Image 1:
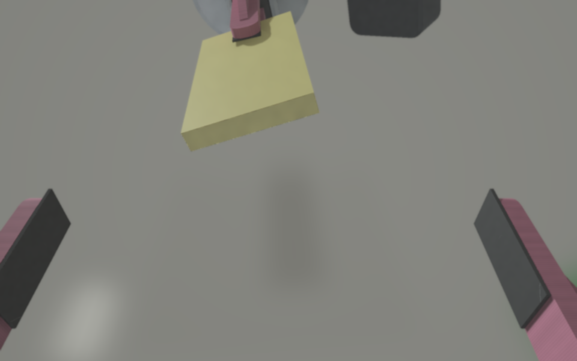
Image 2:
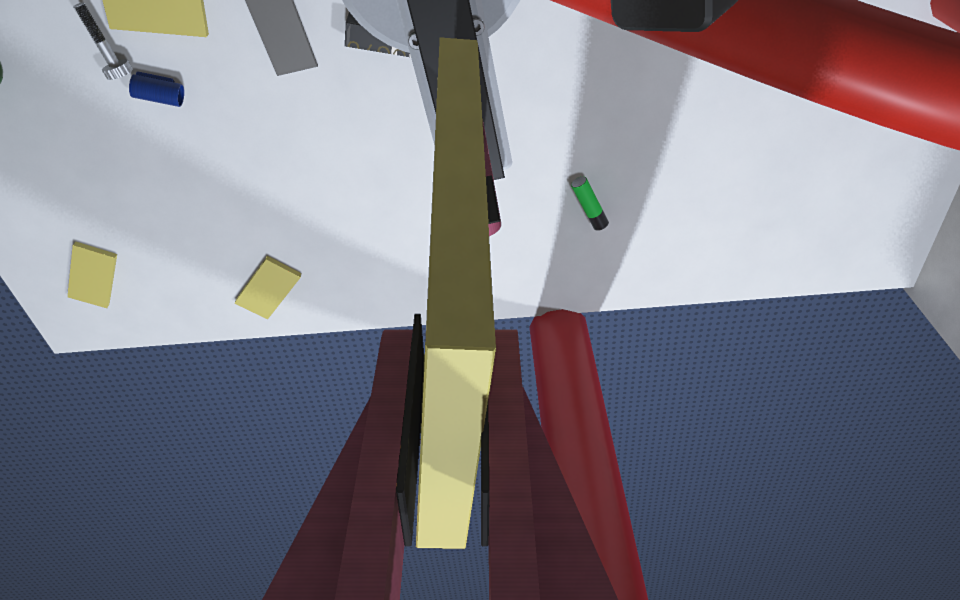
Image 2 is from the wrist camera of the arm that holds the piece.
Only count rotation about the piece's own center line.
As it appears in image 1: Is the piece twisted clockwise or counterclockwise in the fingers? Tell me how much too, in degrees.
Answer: 5° counterclockwise

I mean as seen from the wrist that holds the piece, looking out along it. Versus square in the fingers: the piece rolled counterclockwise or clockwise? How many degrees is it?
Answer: 5° clockwise

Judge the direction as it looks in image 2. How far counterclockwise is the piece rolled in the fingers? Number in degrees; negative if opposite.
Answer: -5

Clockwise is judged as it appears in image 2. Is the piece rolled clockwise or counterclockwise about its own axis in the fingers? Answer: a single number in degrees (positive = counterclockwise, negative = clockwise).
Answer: -5

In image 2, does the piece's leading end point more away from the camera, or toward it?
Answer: away
